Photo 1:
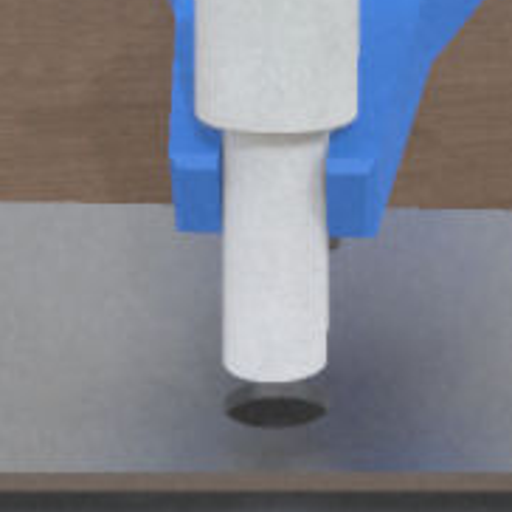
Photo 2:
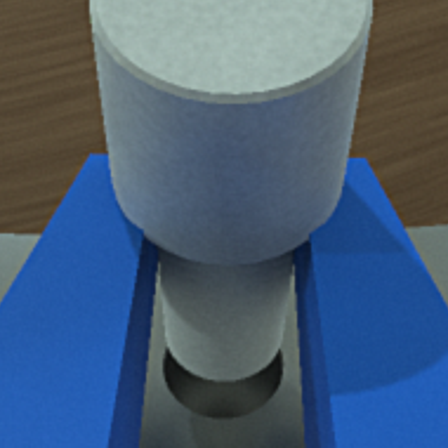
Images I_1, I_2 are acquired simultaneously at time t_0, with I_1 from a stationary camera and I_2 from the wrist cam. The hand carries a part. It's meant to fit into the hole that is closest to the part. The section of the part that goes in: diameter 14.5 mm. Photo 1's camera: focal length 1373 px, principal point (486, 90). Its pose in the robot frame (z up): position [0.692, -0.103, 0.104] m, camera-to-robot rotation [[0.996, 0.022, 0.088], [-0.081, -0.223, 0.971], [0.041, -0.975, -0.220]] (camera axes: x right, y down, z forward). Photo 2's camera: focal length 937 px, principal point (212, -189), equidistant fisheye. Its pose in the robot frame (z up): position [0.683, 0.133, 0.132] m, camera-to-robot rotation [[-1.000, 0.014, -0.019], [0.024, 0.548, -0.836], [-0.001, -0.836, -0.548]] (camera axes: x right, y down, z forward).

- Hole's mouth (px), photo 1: (276, 403)
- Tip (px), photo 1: (275, 360)
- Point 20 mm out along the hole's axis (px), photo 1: (277, 272)
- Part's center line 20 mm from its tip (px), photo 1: (276, 225)
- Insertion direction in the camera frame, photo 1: [-0.04, 0.97, 0.22]
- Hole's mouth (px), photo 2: (223, 364)
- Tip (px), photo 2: (224, 329)
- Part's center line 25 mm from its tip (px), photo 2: (226, 227)
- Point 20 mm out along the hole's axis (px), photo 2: (224, 298)
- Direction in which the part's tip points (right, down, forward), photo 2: [0.00, 0.84, 0.54]
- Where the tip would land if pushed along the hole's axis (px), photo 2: (223, 352)
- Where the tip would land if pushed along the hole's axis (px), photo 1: (275, 409)
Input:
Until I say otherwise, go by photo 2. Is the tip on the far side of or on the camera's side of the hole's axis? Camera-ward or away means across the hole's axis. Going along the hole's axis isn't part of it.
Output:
Far side
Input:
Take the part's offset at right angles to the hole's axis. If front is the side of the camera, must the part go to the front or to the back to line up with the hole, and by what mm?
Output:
To the front, 1.8 mm.
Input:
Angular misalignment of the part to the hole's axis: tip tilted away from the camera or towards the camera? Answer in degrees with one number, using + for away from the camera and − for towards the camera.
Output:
-0.3
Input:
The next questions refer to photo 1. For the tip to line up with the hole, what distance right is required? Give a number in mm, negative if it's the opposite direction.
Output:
+0.2
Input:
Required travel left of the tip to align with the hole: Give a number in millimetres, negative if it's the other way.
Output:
-0.2
